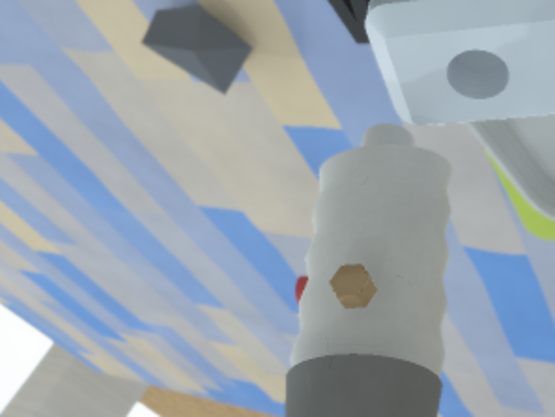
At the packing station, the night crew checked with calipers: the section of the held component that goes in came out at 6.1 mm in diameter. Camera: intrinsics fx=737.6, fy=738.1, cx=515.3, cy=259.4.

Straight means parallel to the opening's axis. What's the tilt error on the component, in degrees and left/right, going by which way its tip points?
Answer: 2° left
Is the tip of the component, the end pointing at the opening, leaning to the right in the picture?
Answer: No
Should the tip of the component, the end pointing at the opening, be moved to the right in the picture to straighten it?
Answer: Yes
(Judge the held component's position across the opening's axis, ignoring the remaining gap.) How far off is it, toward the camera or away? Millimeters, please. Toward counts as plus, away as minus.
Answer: -10 mm
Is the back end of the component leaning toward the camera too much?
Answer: No
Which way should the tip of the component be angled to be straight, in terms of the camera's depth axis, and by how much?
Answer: Away from the camera, 4°
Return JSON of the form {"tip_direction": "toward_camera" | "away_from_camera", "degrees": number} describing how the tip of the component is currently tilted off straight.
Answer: {"tip_direction": "toward_camera", "degrees": 4}
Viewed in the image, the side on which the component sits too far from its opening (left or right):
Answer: Left
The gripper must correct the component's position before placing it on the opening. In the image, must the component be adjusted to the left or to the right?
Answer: To the right
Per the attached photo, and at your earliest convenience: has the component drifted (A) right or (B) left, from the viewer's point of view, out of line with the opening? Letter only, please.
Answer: B
